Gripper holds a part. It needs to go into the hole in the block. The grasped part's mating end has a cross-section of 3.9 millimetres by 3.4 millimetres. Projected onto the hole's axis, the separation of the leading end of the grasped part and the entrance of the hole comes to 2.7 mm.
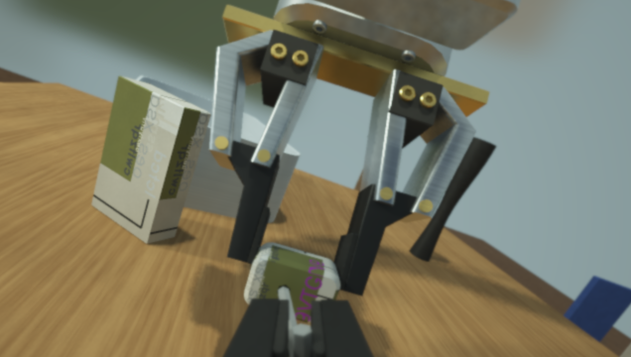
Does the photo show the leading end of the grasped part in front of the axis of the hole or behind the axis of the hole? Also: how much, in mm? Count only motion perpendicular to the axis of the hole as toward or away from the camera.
In front, 1.0 mm

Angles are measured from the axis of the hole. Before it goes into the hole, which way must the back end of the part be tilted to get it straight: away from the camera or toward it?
The back end must be tilted 3° toward the camera.

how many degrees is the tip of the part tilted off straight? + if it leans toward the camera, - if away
+3°

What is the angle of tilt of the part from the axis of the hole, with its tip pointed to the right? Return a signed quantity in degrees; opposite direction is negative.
-10

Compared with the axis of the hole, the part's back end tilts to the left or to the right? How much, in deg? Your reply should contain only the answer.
Right, 10°

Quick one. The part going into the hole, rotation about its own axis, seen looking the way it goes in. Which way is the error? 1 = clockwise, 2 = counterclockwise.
2

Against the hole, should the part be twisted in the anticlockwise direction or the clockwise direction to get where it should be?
clockwise

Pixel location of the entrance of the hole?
[283, 291]

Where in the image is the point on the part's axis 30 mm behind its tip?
[296, 353]

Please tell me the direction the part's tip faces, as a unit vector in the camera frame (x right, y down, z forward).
[-0.16, -0.26, 0.95]

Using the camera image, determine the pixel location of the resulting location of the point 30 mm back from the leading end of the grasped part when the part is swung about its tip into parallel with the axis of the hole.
[275, 345]

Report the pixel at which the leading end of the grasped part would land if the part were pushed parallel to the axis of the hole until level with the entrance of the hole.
[283, 288]
